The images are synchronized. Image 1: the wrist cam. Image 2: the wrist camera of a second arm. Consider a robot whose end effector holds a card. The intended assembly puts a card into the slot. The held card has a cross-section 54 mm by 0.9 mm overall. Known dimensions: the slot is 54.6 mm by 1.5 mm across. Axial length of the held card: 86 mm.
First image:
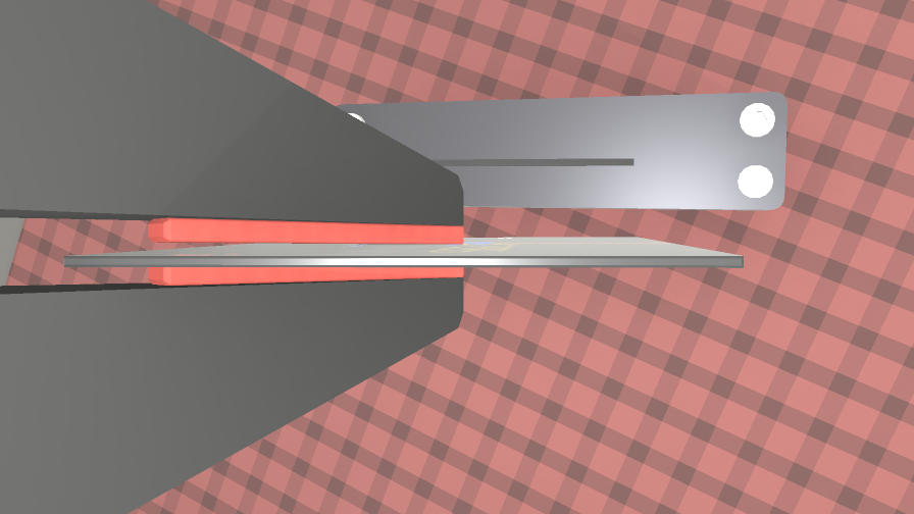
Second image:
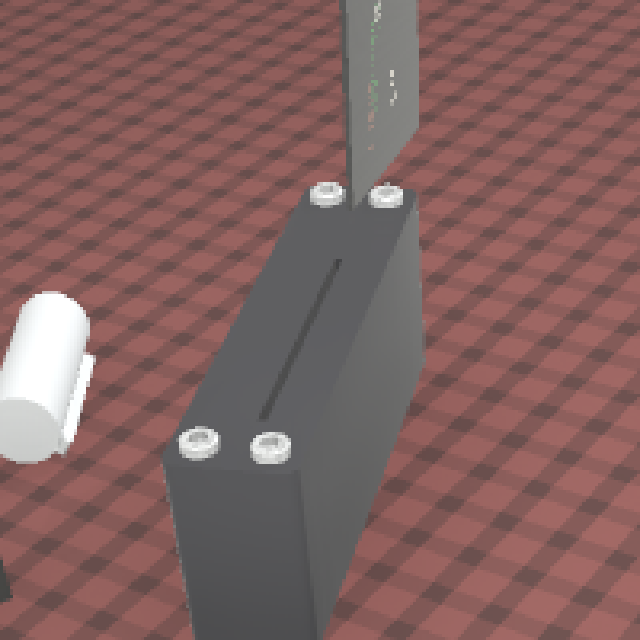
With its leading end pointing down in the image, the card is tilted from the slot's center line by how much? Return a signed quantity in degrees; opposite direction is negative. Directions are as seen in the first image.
1
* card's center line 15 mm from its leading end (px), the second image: (384, 68)
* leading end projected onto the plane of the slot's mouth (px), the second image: (395, 326)
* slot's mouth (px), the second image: (303, 334)
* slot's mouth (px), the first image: (505, 162)
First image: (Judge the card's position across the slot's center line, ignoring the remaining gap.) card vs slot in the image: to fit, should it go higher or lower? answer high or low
high
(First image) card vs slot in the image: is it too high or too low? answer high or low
low
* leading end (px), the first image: (485, 239)
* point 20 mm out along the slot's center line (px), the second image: (292, 227)
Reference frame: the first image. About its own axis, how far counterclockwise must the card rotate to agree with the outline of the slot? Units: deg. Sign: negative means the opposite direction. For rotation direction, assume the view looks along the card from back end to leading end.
-1
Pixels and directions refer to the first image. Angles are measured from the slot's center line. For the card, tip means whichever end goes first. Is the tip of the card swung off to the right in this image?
No.
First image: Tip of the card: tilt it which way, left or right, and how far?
11° to the right
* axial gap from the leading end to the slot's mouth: 29.0 mm
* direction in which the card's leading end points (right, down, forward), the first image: [0.11, -0.03, 0.99]
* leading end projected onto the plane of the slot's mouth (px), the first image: (523, 235)
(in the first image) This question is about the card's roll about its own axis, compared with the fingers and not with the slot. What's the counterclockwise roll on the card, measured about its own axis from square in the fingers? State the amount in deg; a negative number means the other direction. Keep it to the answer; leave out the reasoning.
0
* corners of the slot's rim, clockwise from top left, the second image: (334, 260), (342, 260), (267, 418), (258, 417)
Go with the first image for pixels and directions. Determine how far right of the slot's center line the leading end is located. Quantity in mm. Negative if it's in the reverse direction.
4.1
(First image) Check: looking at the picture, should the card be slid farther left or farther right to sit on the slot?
Farther left
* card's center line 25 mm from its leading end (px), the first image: (470, 243)
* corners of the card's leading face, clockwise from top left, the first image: (347, 237), (628, 237), (628, 242), (347, 242)
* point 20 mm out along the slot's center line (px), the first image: (478, 156)
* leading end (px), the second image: (386, 166)
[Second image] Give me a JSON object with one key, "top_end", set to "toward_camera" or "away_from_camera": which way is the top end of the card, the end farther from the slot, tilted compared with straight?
{"top_end": "away_from_camera"}
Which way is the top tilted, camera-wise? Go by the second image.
Away from the camera.
